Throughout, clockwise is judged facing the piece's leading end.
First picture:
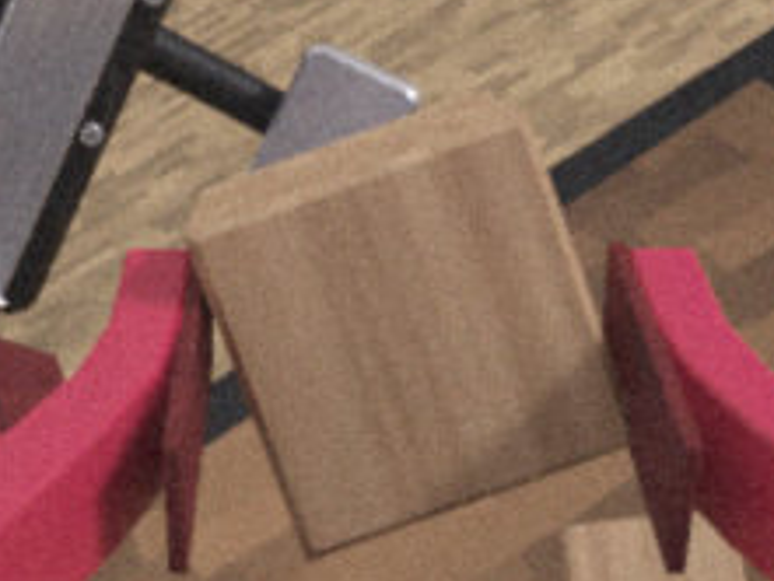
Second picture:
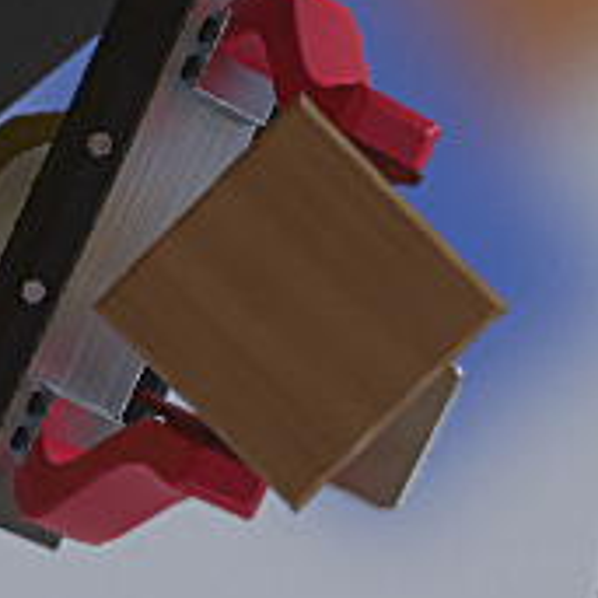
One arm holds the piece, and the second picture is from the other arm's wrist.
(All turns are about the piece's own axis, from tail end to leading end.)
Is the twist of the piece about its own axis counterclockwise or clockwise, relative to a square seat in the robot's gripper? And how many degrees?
20° clockwise
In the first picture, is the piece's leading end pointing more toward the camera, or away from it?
away
